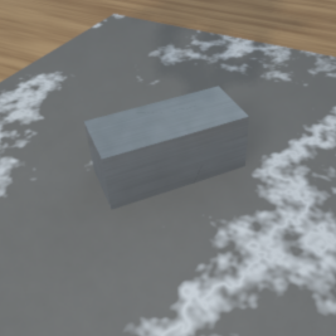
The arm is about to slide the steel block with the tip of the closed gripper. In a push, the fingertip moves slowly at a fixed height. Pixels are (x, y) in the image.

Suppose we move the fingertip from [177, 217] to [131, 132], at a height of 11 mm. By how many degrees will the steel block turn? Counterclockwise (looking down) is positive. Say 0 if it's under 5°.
-61

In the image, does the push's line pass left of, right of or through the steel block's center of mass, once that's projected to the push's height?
Left of it

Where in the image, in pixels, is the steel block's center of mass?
[167, 144]
